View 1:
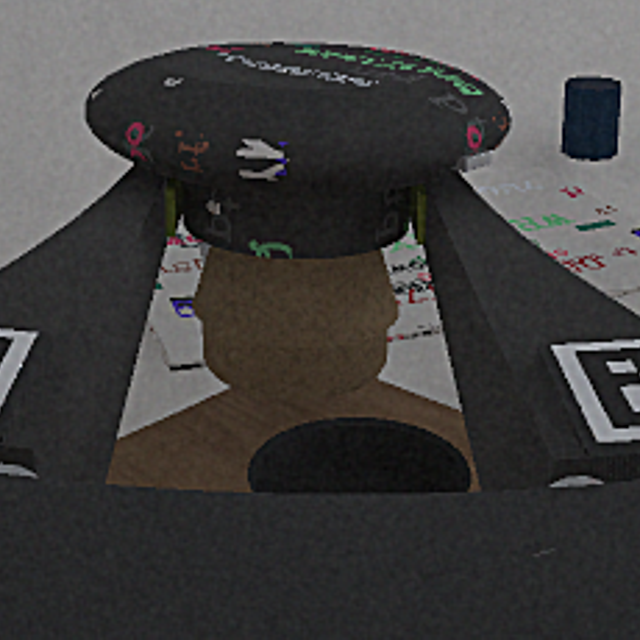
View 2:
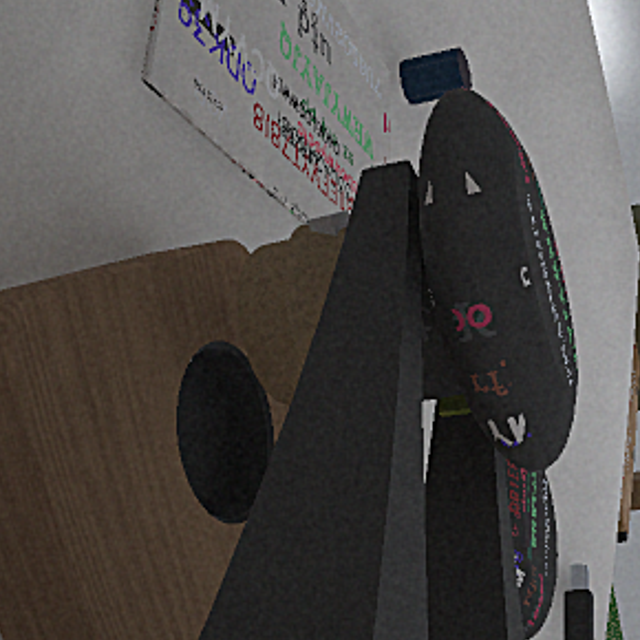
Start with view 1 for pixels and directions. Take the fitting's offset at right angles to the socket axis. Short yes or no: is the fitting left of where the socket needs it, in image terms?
Yes
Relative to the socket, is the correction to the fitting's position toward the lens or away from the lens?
Toward the lens
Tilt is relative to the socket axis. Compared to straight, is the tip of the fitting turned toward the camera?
Yes
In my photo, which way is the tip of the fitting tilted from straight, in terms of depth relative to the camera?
Toward the camera
